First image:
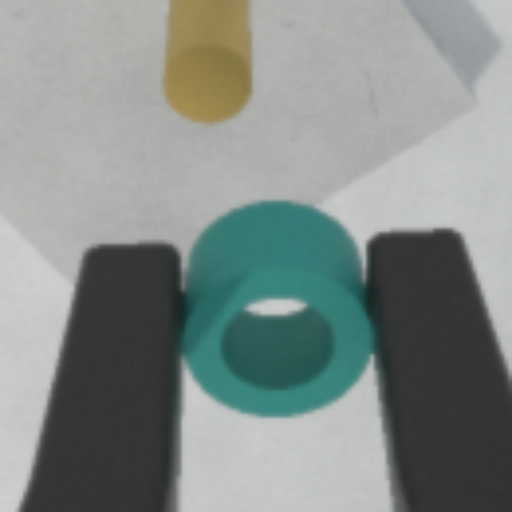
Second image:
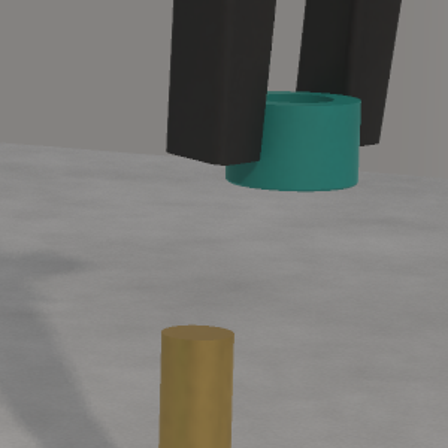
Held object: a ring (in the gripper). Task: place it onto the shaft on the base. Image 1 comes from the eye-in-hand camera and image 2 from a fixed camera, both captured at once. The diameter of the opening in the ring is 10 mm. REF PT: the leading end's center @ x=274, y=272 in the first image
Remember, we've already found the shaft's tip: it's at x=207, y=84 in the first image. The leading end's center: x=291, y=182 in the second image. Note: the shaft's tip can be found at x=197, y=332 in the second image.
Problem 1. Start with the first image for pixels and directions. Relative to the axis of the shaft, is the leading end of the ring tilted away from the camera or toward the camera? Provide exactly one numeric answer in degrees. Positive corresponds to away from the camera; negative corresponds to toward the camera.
0
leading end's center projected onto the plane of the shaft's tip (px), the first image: x=269, y=160
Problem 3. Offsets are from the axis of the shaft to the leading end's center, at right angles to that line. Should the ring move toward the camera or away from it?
toward
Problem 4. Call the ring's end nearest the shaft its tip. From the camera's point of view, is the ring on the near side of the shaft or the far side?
The far side.
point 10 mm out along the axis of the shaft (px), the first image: x=206, y=134
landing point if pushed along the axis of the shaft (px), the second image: x=286, y=337
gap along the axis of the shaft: 0.0197 m
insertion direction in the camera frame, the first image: [-0.03, -0.48, 0.88]
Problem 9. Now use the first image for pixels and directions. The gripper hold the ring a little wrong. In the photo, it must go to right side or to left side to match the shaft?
Left side
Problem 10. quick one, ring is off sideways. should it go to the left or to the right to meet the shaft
to the left
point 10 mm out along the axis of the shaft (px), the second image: x=199, y=254
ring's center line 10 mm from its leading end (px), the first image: x=277, y=341
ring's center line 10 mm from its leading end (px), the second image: x=293, y=102
